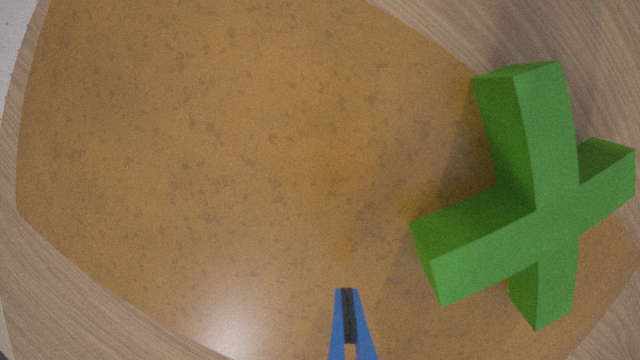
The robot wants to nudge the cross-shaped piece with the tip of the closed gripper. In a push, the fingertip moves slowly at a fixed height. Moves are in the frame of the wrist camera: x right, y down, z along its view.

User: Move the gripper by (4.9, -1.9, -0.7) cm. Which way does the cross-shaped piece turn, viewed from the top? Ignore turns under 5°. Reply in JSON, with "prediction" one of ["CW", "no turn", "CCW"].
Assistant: {"prediction": "no turn"}

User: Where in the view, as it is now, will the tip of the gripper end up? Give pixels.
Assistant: (460, 250)

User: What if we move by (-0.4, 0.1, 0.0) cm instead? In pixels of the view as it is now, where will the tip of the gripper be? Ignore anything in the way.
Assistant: (336, 295)
